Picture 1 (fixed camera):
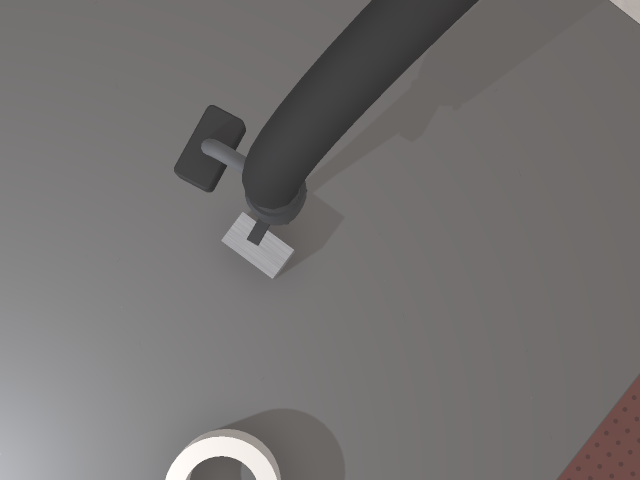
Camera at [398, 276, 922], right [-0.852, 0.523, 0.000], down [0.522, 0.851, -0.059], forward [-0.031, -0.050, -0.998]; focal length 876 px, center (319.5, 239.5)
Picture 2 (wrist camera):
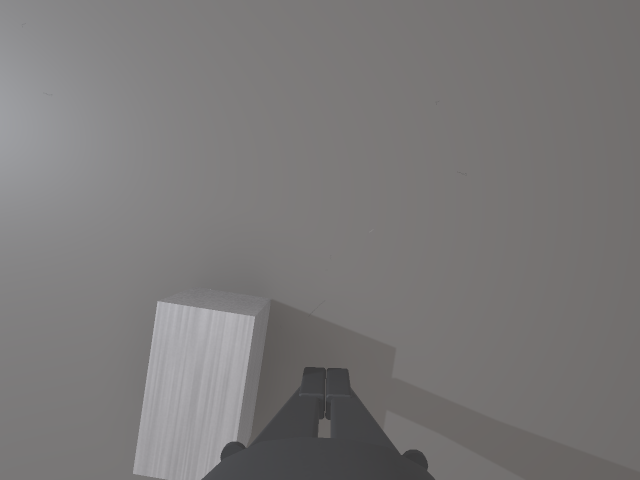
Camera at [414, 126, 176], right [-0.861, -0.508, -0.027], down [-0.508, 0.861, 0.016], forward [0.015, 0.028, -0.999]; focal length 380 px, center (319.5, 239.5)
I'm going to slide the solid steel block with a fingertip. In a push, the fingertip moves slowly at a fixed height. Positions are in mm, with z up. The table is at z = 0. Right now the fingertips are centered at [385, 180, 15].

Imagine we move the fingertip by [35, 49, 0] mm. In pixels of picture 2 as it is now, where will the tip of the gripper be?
[198, 433]

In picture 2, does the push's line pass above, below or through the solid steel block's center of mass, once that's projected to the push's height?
Below it

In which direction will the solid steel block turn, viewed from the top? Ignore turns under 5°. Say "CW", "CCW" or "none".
CW
